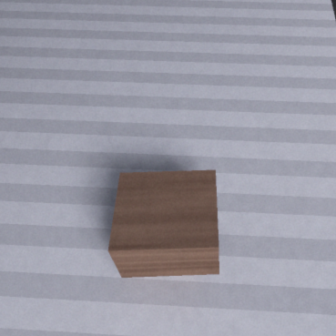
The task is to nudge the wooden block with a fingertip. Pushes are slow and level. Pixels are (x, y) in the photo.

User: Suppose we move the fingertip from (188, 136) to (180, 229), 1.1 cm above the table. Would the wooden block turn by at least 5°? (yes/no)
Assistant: yes
